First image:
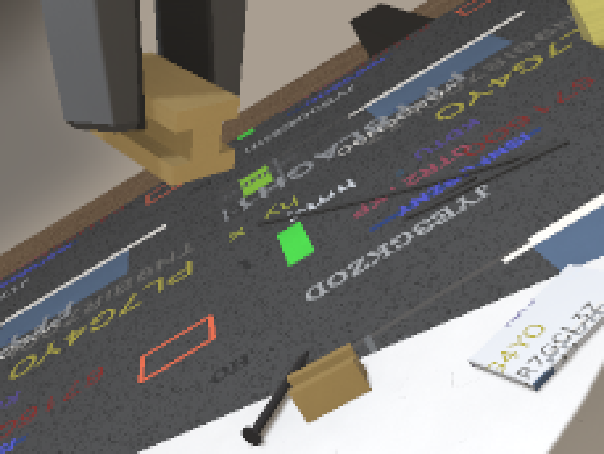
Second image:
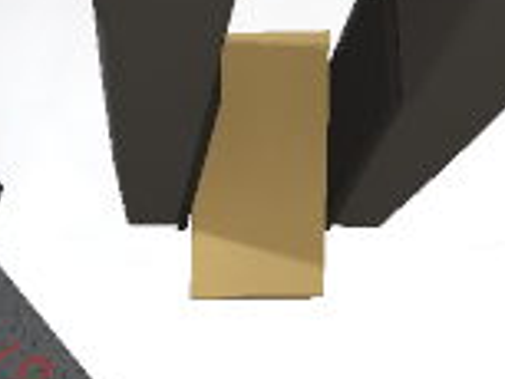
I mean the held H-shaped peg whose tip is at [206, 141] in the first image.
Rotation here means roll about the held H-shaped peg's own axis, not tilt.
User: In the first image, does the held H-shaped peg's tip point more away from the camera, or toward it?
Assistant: Toward

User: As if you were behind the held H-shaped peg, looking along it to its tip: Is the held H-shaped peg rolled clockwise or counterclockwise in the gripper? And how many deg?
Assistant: Clockwise, 6°
